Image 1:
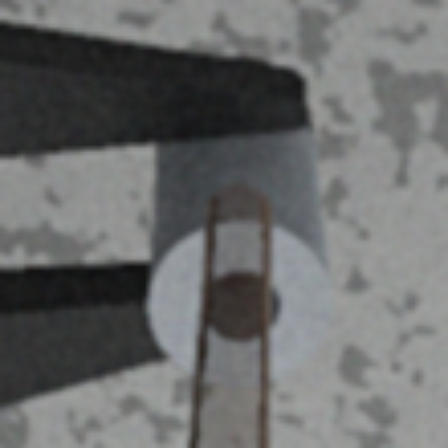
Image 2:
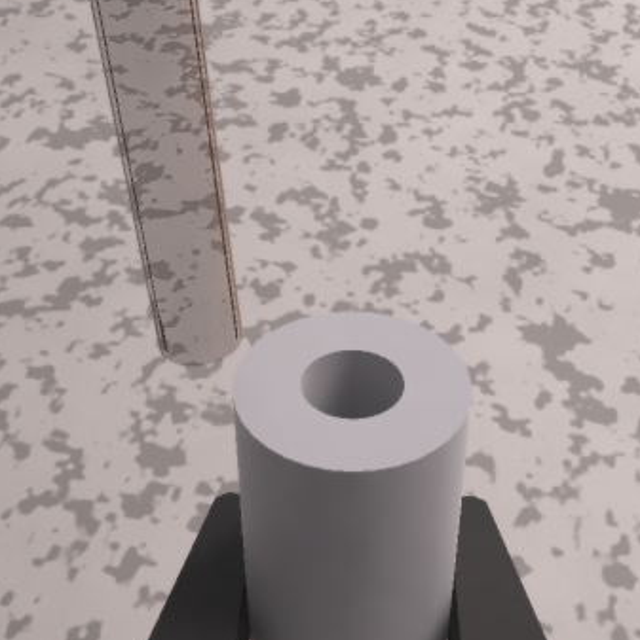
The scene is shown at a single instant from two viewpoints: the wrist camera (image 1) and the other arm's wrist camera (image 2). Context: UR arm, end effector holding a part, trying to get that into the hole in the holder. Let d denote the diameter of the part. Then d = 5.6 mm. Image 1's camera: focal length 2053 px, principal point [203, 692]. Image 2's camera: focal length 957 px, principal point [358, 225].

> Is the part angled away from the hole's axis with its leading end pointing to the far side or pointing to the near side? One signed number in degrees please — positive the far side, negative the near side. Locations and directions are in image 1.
3

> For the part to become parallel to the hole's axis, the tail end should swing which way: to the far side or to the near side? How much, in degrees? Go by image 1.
far side, 3°

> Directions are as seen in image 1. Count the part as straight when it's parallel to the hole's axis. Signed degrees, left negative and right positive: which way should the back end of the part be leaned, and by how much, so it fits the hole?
+2°

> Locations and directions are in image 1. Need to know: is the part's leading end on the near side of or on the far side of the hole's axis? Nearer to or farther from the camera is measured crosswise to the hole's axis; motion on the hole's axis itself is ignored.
near side
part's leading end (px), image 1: [239, 215]
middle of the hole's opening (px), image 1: [240, 306]
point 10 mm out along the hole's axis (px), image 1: [242, 362]
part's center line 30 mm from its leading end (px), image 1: [232, 378]
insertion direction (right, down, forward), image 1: [0.00, -0.62, 0.78]
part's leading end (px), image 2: [200, 338]
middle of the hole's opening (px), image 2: [352, 382]
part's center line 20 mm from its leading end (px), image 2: [154, 59]
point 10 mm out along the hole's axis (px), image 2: [354, 260]
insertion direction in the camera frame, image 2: [-0.01, 0.85, 0.53]
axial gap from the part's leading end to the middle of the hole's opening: 0.0032 m
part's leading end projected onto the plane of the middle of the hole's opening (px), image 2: [204, 374]
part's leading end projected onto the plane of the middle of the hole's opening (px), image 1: [238, 198]

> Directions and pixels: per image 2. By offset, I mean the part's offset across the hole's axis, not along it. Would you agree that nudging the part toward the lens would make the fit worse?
No

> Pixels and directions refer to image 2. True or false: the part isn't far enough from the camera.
False
